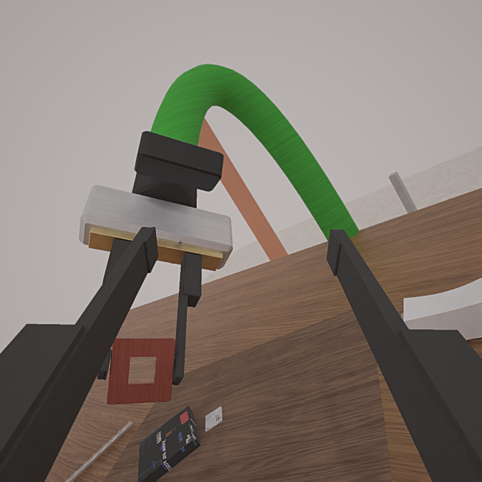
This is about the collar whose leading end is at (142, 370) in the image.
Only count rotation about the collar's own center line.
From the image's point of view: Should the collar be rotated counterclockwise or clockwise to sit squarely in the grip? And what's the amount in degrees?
6 deg clockwise
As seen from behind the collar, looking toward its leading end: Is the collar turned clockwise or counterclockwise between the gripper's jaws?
Clockwise
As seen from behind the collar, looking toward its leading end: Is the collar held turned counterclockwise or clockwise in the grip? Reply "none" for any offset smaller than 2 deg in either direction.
Clockwise
